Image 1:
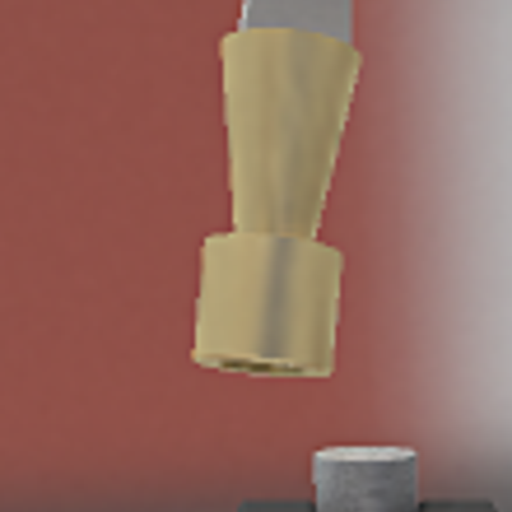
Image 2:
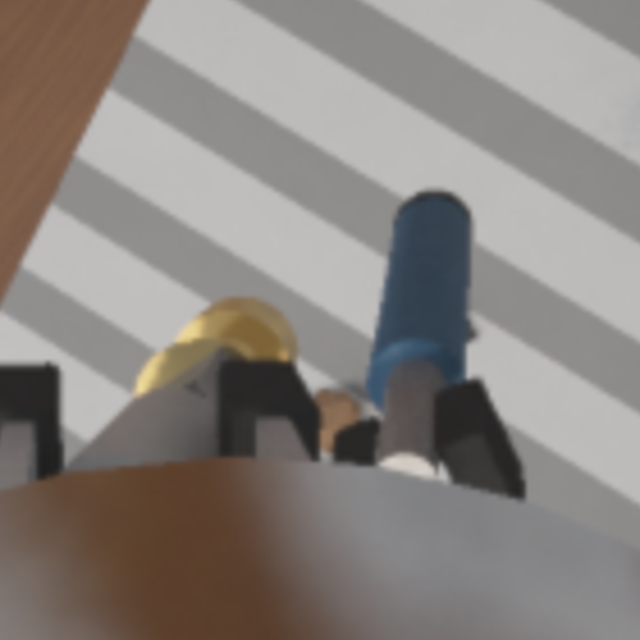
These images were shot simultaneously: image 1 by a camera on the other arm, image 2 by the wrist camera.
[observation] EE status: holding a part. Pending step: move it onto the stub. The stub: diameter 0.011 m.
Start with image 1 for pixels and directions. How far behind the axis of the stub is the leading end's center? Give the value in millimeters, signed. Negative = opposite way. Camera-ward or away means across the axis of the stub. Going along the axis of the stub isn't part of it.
34

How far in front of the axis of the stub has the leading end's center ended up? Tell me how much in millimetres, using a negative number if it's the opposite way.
-34

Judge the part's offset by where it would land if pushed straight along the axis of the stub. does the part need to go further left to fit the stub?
no

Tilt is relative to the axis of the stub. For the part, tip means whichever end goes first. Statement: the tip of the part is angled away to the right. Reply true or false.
false

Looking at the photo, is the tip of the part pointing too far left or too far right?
It's pointing too far left.

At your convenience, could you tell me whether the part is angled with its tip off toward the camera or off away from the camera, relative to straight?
Toward
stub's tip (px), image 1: [365, 453]
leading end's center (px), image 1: [262, 368]
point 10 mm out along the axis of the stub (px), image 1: [364, 360]
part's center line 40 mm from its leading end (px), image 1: [291, 55]
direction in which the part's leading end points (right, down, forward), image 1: [-0.09, 0.99, 0.05]
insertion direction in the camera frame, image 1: [0.01, 0.97, 0.24]
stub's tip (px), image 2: [404, 484]
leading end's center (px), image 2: [241, 352]
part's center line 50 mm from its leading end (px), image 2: [188, 422]
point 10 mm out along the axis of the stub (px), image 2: [401, 513]
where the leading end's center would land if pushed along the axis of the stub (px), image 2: [247, 336]
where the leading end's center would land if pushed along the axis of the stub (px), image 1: [263, 417]
